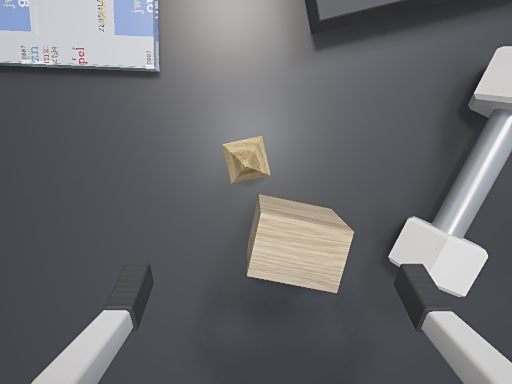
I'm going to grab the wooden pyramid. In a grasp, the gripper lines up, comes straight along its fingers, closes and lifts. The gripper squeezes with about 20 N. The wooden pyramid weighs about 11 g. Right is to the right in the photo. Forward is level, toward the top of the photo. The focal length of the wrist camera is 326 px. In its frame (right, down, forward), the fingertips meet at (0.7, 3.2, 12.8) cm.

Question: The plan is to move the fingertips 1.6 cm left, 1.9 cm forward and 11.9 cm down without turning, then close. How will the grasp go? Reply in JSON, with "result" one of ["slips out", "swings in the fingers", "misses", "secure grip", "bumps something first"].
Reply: {"result": "misses"}

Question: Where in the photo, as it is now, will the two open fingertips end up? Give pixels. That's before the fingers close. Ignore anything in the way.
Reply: (176, 179) and (306, 180)

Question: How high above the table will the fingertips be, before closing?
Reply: 4.1 cm
